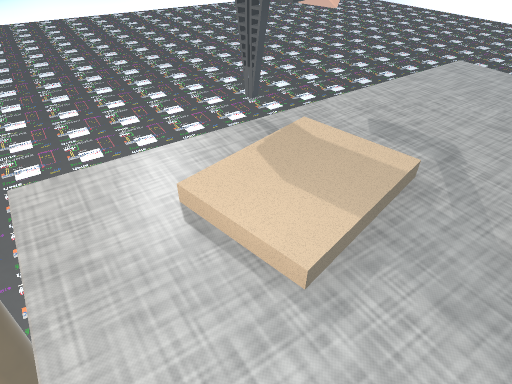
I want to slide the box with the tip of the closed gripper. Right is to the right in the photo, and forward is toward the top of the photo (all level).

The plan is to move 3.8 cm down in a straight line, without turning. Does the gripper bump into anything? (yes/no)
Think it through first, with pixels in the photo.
Path of the gripper's tip: (251, 96) to (251, 121)
Height above the table: 2.5 cm to -1.2 cm
After 2.6 cm, a finger hits the table at (249, 115).
Answer: yes
